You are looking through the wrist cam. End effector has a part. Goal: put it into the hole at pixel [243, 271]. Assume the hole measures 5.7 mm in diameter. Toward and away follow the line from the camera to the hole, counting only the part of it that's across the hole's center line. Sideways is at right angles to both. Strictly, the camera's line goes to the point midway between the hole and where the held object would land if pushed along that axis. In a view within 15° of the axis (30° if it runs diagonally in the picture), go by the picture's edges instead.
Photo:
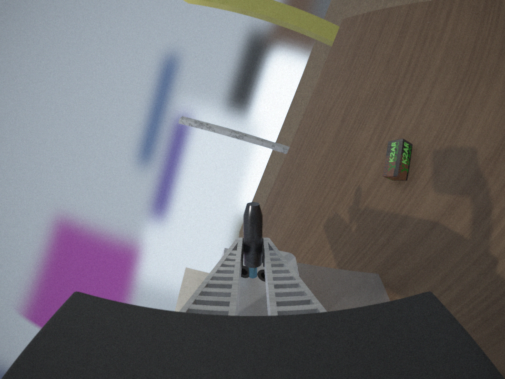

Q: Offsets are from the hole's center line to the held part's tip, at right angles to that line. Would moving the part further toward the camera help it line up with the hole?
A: No
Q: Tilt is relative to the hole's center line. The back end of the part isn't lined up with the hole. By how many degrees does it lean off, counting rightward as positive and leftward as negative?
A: -22°
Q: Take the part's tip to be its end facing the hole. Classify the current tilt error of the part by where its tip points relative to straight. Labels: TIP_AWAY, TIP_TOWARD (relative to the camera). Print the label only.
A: TIP_TOWARD
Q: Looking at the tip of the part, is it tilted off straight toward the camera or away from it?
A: Toward
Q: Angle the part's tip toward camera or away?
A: away
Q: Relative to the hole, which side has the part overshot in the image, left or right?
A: Right
